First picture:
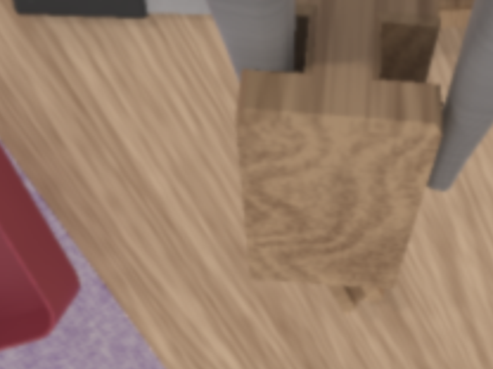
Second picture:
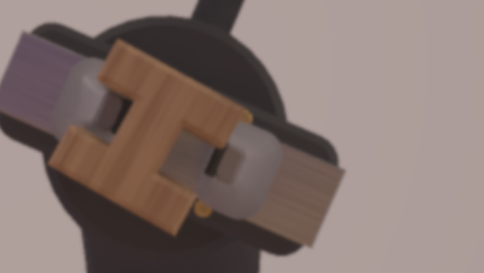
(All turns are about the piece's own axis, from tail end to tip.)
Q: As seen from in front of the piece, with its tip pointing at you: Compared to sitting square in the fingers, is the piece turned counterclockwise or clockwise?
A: clockwise
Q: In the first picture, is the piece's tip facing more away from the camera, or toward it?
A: away
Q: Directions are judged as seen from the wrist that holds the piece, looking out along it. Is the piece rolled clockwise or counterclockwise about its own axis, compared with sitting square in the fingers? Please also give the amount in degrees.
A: 5 degrees counterclockwise
